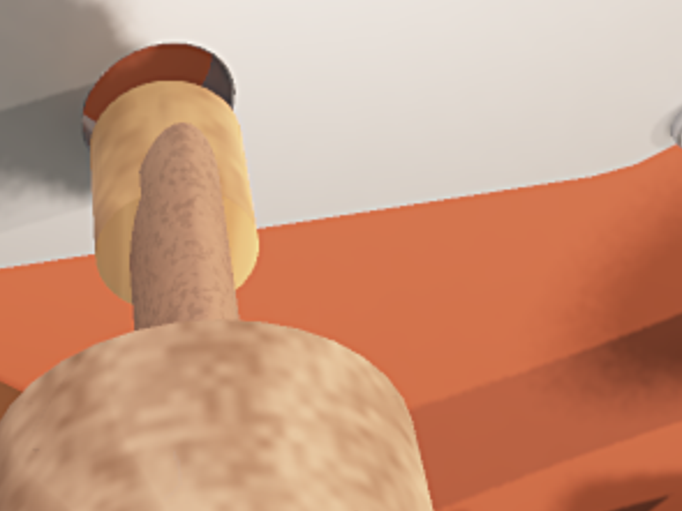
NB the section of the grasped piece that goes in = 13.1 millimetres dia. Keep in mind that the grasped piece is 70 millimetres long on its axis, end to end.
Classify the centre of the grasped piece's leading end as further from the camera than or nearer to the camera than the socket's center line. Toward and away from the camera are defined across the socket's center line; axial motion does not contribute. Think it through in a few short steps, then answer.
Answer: Tip at (165, 142), socket at (158, 111)
Gap along the axis ≈ 2.2 mm
Pushed straight in, it lands at (158, 125)
Its miss has a component of 12.8 px further from the camera
Scale that way ≈ 8.86 px/mm
Offset = 12.8 / 8.86 = 1.4 mm
Answer: further

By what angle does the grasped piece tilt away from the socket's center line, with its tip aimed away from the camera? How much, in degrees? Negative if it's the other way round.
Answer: +6

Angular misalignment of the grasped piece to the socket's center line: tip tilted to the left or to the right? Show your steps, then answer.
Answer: Tip at (165, 142)
30 mm back along its center line: (192, 401)
If it were straight, that would be at (272, 404)
The difference has a component of 72.4 px to the left
At about 13.69 px/mm, that's 72.4 / 13.69 = 5.3 mm
Its tail end leans asin(5.3 / 30) = 10° that way, so its tip points to the right
Answer: right

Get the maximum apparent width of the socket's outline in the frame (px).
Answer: 156 px

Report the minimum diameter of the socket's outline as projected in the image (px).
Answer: 118 px

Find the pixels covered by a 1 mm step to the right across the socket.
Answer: 11.7

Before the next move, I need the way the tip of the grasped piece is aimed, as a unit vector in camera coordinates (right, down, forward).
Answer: [-0.04, -0.79, 0.61]
